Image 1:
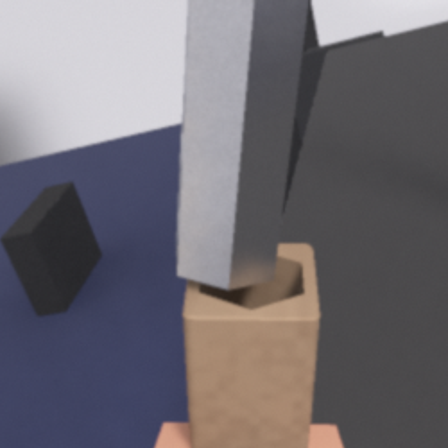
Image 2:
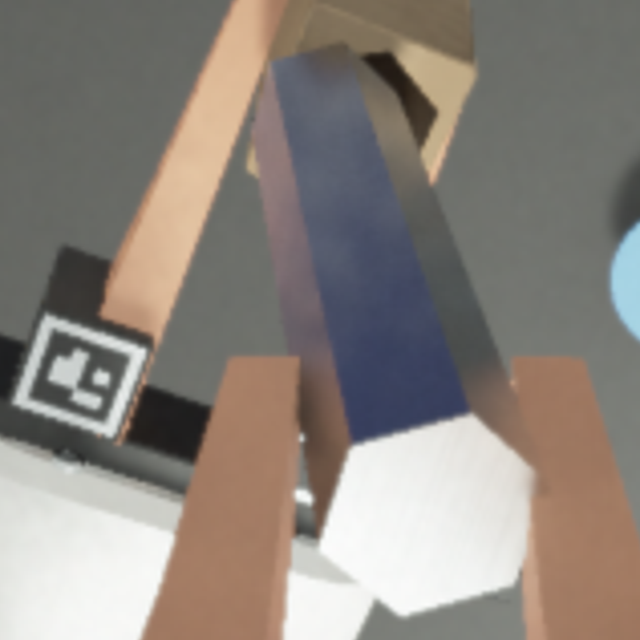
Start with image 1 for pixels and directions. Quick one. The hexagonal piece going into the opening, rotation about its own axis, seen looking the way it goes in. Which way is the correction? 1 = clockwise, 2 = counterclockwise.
1
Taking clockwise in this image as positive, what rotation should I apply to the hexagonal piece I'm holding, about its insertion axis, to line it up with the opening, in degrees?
+6.1°
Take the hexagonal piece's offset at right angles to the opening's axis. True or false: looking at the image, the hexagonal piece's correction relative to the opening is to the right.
True
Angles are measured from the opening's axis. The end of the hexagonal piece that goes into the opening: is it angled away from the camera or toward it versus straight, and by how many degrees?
Toward the camera, 8.0°
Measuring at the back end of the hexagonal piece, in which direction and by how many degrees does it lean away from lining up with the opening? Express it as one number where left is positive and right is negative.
-5.1°
